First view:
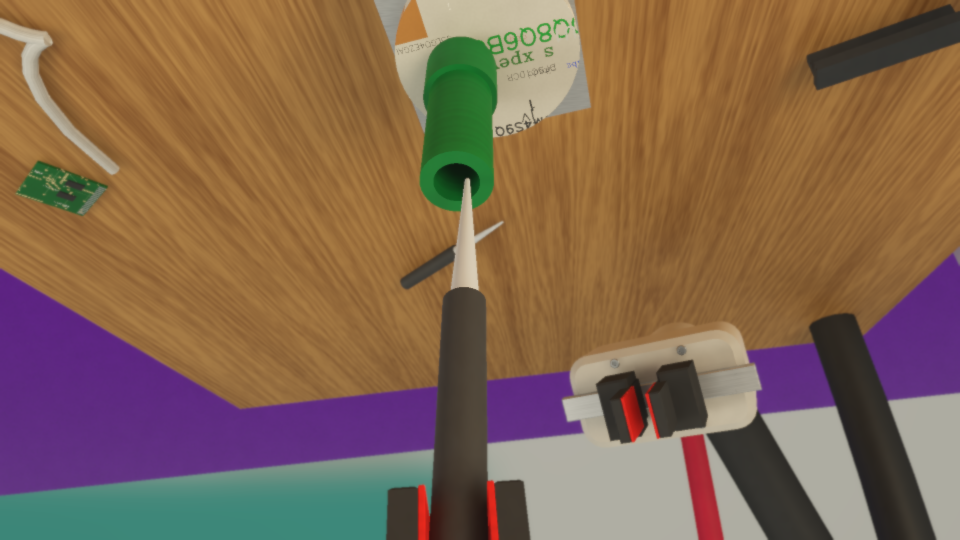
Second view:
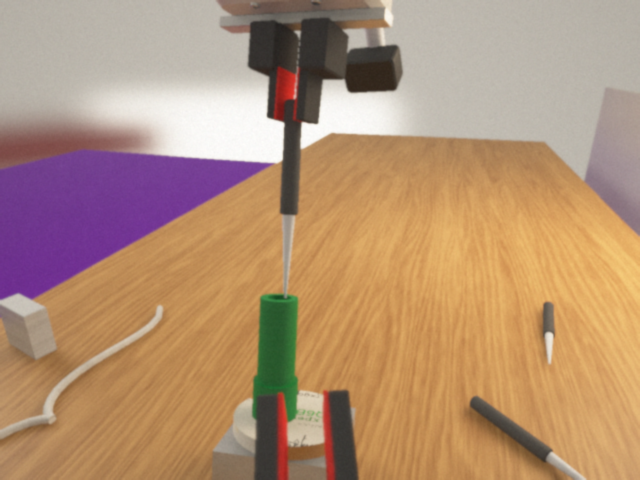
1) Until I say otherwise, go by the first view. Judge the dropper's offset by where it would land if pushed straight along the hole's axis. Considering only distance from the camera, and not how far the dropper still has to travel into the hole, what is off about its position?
It is too close to the camera

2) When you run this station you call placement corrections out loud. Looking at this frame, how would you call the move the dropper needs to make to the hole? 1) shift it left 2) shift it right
1
